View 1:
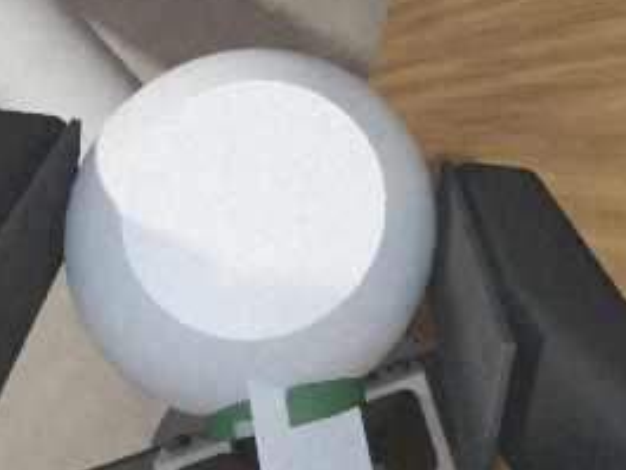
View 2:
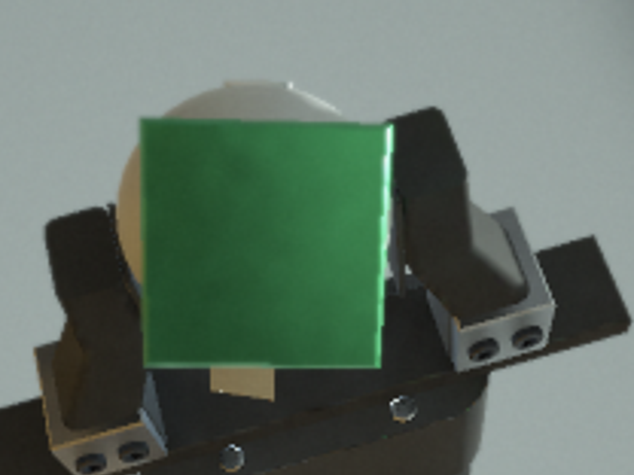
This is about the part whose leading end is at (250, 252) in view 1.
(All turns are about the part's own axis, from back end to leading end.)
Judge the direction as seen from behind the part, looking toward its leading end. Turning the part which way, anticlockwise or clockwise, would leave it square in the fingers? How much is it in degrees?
clockwise, 17°

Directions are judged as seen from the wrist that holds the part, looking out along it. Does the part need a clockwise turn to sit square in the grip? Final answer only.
yes

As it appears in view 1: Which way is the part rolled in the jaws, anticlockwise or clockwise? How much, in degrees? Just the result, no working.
anticlockwise, 17°

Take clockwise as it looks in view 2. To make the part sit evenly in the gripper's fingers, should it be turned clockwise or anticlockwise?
anticlockwise
